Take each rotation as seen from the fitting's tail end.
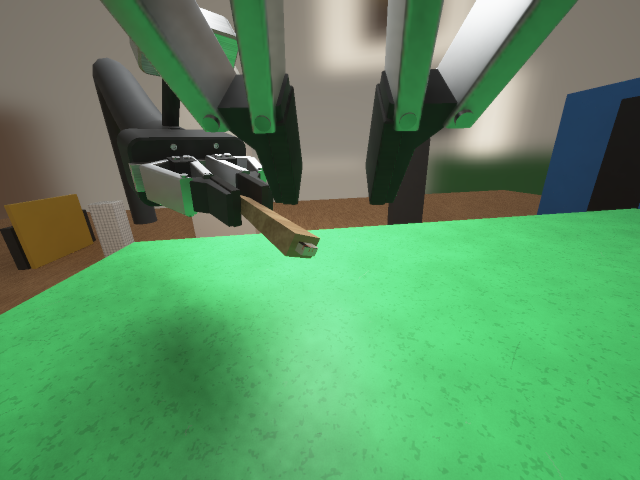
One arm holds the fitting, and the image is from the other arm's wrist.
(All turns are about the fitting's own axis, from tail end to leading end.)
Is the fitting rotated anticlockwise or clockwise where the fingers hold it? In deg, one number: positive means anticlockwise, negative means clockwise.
+24
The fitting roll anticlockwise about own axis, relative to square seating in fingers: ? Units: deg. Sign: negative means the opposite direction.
+24
